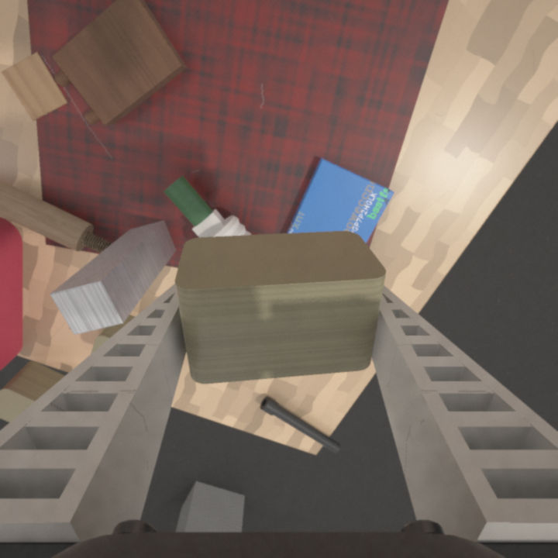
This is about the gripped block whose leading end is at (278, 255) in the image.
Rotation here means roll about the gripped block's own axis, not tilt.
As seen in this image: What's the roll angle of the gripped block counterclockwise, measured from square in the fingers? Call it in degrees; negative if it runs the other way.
7
